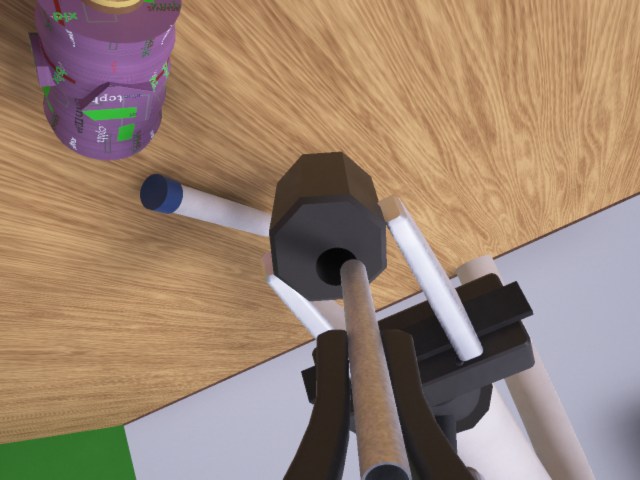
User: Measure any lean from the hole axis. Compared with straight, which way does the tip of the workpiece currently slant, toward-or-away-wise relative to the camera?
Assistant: Away from the camera

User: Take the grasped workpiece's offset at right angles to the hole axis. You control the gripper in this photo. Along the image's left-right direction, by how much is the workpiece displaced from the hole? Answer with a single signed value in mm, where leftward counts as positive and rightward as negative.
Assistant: -5 mm

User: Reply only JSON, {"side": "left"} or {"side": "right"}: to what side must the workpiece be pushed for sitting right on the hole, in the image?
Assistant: {"side": "left"}

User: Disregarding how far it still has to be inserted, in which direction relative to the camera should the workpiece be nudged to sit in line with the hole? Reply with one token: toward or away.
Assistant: away

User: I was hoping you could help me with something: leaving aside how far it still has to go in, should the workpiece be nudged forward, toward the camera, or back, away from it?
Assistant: back

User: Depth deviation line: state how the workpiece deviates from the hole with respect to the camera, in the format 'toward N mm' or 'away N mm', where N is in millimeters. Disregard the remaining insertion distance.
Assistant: toward 1 mm
